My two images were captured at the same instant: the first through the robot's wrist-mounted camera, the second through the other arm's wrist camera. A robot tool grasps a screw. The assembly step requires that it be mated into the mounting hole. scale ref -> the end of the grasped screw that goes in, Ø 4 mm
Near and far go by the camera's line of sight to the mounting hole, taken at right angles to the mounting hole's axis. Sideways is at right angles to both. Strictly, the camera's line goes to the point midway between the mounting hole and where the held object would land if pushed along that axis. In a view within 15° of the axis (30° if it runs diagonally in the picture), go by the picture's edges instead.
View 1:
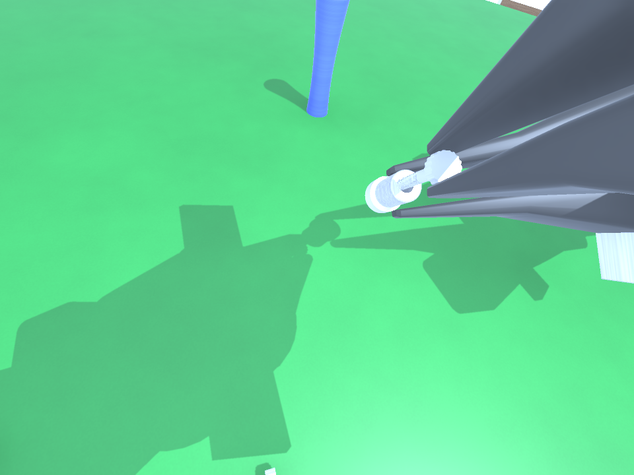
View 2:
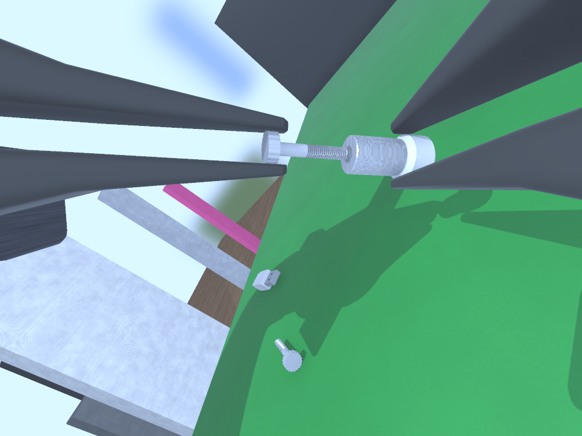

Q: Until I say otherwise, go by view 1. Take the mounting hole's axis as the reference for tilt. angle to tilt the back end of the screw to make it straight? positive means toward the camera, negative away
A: +3°

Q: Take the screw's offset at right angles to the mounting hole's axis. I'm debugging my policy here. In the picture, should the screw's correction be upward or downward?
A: Downward

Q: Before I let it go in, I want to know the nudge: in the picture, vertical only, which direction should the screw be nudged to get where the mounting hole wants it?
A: Down

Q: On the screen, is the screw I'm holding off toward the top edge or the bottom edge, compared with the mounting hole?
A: top

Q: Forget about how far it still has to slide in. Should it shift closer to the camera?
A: No
